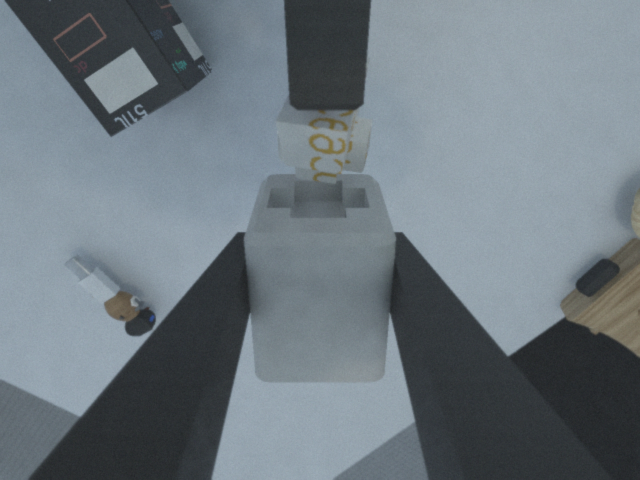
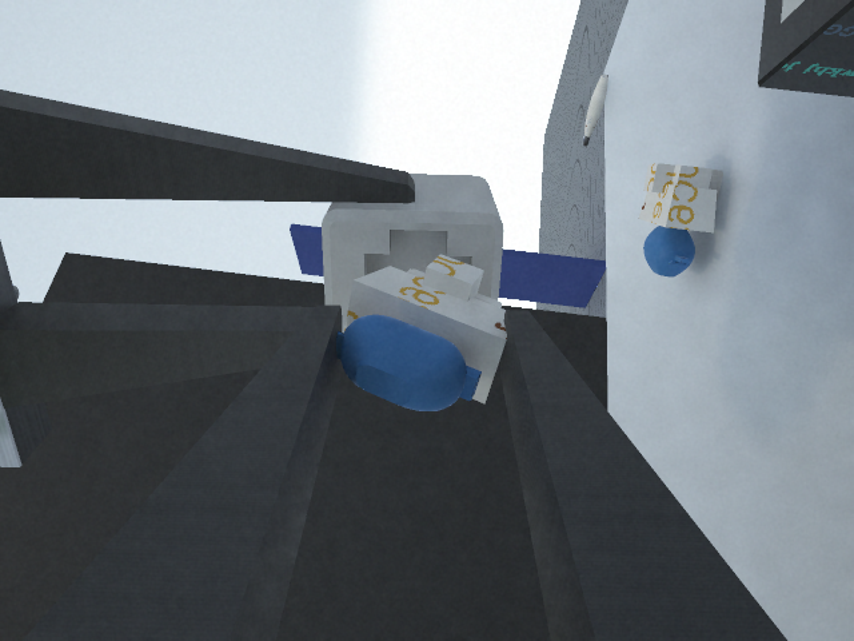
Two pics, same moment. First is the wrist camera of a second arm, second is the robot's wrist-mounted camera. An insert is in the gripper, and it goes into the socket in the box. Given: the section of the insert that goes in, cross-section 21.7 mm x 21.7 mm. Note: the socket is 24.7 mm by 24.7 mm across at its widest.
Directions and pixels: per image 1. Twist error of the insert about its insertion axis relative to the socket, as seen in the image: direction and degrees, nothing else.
clockwise 12°

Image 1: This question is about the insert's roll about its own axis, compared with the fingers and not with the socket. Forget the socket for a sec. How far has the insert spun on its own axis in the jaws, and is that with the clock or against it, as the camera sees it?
12 degrees with the clock

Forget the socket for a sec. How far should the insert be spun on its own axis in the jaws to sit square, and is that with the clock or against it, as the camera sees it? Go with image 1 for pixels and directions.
12 degrees against the clock

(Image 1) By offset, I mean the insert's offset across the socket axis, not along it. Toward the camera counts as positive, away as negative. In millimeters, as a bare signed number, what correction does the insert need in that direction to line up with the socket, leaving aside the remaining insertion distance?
8

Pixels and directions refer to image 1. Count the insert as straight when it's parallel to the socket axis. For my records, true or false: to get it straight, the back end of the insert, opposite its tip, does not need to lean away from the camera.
False

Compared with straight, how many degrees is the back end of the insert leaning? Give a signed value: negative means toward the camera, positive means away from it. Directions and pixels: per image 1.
-21°

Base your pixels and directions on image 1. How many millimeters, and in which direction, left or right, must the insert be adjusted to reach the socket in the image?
2 mm, left

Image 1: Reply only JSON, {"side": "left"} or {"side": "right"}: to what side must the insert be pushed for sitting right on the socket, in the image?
{"side": "left"}

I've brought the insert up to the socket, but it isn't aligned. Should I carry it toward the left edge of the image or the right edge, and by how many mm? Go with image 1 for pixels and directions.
The left edge, 2 mm
